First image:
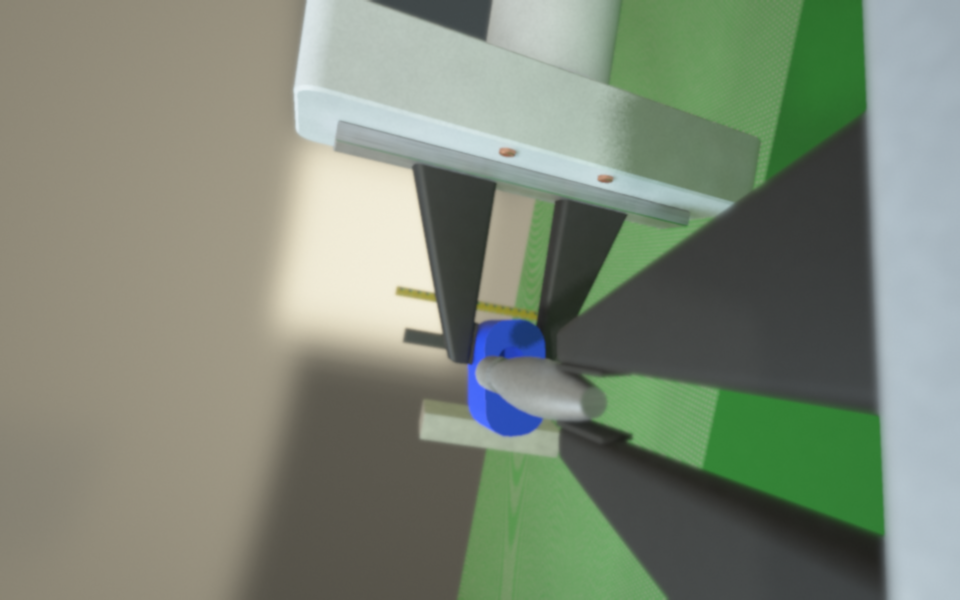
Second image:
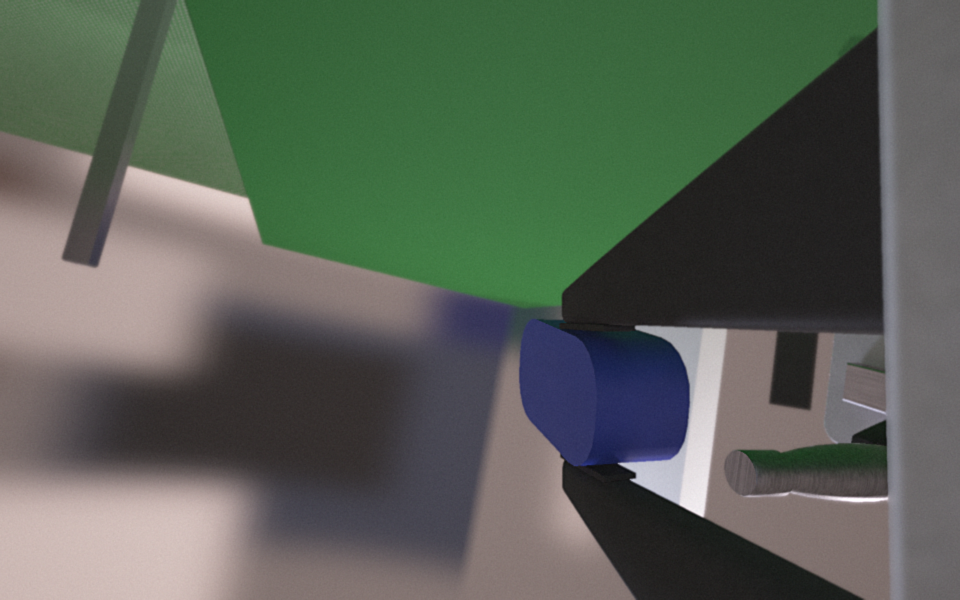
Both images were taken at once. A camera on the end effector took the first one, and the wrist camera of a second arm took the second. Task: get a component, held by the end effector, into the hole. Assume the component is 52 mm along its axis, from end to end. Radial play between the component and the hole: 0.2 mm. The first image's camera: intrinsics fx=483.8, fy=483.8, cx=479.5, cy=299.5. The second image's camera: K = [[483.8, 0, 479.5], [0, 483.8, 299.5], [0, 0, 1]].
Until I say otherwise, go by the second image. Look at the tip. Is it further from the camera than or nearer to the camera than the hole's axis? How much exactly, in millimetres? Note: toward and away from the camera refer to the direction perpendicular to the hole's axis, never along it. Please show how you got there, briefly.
The second image: tip at (739, 472), hole at (642, 397)
The first image: tip at (491, 372), hole at (511, 361)
Let g be the gap along the axis, d the offset away from the second image's camera, and s the offset downward in the second image
s ≈ 14.5 mm
In the second image it looks 17.0 mm out along the axis: 0.85 g - 0.52 d + 0.05 s = 17.0
In the first image it looks 3.9 mm across the axis (down is positive): 0.98 d - 0.19 s = 3.9
Solving: g = 23.3 mm, d = 6.8 mm
Answer: Further, 6.8 mm

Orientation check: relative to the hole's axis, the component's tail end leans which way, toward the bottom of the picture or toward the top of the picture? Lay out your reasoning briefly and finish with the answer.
Tip at (739, 472)
30 mm back along its center line: (859, 471)
If it were straight, that would be at (859, 464)
The difference has a component of 7.2 px toward the bottom of the picture
At about 5.14 px/mm, that's 7.2 / 5.14 = 1.4 mm
Its tail end leans asin(1.4 / 30) = 3° that way, so its tip points toward the top of the picture
Answer: Down

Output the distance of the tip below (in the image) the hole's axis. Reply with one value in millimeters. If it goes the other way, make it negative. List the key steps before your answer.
Tip at (739, 472), hole at (642, 397)
Gap along the axis ≈ 23.2 mm
Pushed straight in, it lands at (633, 480)
Its miss has a component of 82.0 px toward the bottom of the picture
Scale that way ≈ 5.66 px/mm
Offset = 82.0 / 5.66 = 14.5 mm
Answer: 14.5

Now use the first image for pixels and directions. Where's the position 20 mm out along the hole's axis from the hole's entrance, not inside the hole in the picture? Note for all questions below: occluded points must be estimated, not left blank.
(540, 366)

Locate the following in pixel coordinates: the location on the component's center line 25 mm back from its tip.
(528, 383)

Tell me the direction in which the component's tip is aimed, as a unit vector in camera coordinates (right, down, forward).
[-0.30, 0.05, 0.95]

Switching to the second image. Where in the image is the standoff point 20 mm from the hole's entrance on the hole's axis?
(735, 395)

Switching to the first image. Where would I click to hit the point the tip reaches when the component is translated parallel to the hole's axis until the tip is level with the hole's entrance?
(463, 364)
